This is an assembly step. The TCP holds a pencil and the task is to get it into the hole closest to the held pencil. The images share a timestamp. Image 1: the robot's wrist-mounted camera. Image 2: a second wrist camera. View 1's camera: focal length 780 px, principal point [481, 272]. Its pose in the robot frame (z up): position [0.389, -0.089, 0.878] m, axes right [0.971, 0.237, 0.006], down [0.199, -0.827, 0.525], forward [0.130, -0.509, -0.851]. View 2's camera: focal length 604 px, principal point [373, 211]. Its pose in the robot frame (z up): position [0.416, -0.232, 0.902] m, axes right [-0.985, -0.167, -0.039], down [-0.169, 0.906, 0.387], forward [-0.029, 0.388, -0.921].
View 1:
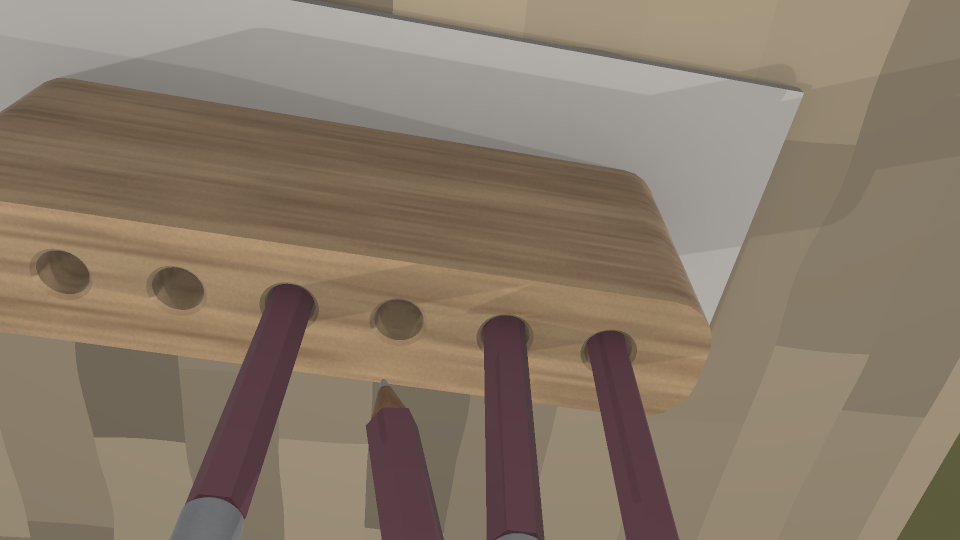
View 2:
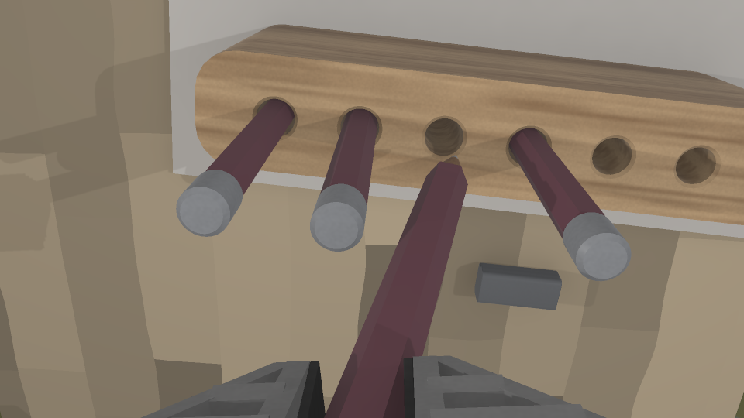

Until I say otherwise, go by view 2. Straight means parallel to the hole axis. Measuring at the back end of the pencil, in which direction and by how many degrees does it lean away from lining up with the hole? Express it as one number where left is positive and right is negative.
+13°
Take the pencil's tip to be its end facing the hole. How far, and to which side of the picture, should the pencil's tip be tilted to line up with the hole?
13° to the left
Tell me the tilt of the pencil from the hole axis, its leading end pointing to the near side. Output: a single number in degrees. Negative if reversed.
+1
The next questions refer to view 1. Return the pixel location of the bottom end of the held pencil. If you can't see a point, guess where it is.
[383, 380]
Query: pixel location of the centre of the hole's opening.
[398, 322]
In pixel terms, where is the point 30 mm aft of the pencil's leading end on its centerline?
[403, 486]
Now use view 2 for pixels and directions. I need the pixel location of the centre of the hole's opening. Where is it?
[444, 138]
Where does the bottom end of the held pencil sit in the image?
[455, 156]
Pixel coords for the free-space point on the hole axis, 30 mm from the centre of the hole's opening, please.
[453, 174]
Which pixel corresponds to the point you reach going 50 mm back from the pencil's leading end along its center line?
[419, 261]
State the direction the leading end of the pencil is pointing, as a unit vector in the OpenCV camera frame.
[0.24, -0.45, 0.86]
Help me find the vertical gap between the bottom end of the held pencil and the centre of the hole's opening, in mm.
19.0 mm
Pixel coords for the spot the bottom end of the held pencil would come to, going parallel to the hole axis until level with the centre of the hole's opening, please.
[449, 135]
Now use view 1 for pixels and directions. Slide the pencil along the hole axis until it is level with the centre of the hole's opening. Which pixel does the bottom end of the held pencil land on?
[392, 324]
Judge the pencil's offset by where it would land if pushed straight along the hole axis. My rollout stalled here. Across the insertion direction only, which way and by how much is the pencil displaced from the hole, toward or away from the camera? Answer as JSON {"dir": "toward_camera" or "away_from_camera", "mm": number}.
{"dir": "away_from_camera", "mm": 0.8}
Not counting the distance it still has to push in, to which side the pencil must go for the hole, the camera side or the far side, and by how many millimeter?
To the camera side, 0.8 mm.
